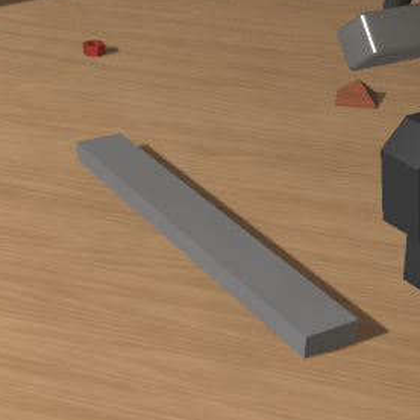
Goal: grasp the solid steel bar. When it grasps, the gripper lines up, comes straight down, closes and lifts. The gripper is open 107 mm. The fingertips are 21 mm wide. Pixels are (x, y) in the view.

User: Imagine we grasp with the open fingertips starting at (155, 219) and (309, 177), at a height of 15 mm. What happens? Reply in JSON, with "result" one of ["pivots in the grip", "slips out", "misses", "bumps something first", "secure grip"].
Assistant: {"result": "misses"}
